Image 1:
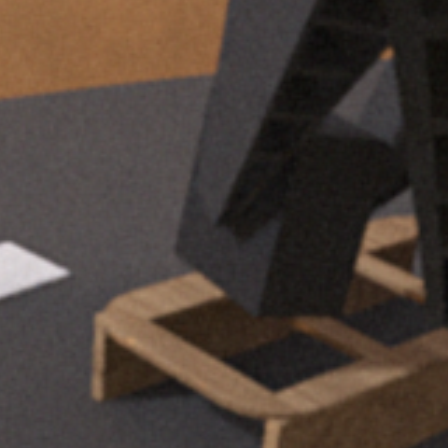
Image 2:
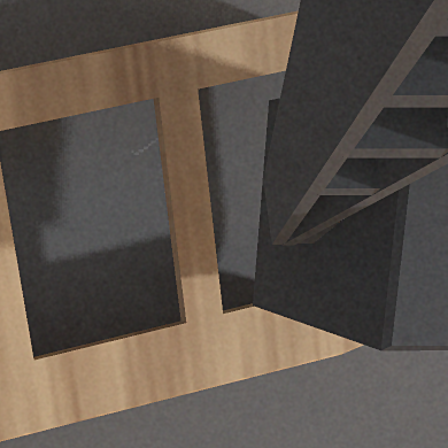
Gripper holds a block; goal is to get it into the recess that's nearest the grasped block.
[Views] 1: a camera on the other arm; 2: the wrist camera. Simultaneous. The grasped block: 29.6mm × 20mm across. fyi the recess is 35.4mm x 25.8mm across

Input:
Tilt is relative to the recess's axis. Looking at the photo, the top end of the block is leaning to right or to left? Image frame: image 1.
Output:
right

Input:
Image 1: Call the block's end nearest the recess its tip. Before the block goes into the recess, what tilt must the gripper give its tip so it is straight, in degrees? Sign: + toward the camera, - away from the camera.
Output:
-5°

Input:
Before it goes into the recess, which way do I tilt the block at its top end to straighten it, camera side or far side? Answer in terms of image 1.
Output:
Camera side

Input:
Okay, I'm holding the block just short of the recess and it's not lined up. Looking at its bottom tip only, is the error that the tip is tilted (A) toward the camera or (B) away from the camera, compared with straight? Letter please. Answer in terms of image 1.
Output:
A

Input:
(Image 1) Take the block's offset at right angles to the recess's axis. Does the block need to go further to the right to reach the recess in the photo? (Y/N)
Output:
Y

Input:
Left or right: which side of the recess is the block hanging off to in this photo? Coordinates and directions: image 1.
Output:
left

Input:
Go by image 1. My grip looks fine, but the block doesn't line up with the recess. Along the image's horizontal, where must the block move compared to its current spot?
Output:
To the right of it.

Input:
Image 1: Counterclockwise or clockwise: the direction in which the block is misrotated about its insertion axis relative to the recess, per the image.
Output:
clockwise

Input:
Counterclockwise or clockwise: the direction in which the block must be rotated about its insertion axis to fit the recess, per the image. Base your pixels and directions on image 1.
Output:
counterclockwise

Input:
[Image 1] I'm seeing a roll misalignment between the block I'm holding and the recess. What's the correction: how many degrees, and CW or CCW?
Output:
11° CCW

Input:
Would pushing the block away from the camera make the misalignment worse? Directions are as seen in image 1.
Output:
Yes

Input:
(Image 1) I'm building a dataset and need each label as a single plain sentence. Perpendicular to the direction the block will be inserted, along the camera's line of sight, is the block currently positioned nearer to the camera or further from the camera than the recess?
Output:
It is positioned further from the camera.
